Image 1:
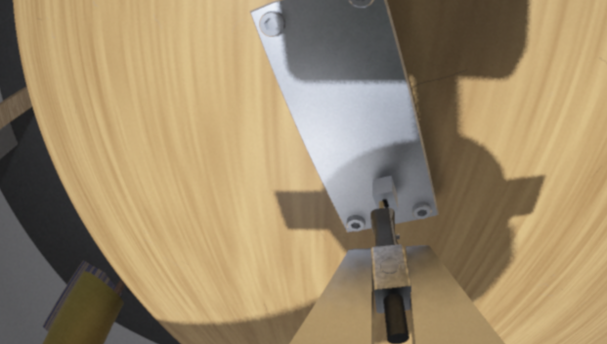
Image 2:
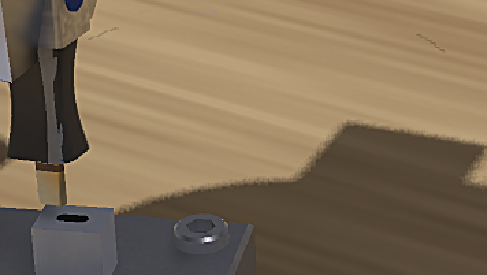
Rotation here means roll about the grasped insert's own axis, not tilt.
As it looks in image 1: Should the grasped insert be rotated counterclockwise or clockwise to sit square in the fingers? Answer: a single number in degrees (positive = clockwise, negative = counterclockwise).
0
